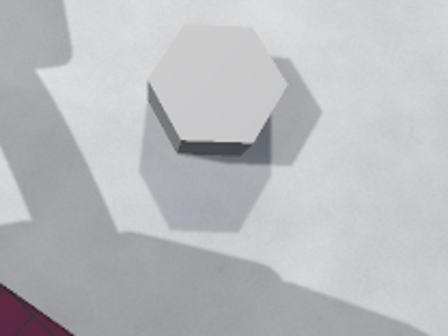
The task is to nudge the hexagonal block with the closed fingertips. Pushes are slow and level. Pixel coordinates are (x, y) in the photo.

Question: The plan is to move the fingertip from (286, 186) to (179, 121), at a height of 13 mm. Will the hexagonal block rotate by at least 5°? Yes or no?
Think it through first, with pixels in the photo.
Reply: In the photo, it goes mostly left.
The center of mass is at (213, 92).
The push's line passes below the center of mass.
Pushing left, below the center of mass, turns it clockwise.
Answer: Yes
